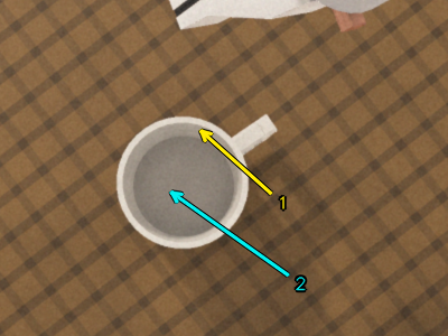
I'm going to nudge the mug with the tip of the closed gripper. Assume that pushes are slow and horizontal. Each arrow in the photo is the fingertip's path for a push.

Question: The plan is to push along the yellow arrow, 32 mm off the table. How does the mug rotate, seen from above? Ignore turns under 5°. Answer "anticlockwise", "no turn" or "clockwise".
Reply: anticlockwise
